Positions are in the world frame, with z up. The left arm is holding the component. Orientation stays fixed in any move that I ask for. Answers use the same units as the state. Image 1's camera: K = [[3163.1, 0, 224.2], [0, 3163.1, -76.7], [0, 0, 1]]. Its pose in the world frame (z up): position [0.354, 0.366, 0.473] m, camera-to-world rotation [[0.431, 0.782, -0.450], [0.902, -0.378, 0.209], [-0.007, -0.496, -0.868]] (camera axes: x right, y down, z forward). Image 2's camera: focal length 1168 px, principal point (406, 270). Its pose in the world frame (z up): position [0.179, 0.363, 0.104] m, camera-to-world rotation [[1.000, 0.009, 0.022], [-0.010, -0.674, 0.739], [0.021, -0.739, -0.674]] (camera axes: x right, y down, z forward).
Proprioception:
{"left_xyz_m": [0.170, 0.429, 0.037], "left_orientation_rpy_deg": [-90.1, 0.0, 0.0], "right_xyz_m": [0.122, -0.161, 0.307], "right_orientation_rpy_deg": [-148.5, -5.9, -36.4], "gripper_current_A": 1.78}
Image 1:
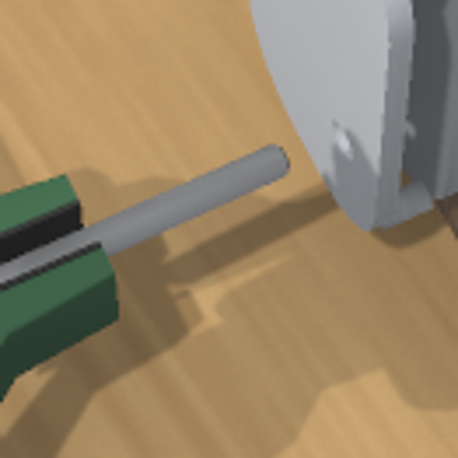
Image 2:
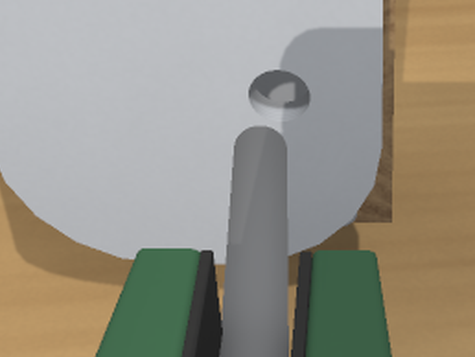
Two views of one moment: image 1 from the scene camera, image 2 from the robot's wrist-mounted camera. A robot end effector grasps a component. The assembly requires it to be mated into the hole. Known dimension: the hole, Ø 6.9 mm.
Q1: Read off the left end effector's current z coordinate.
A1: 0.037

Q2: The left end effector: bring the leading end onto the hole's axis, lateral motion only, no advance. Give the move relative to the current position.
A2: [0.001, 0.000, 0.000]

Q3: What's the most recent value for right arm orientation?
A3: [-148.5, -5.9, -36.4]
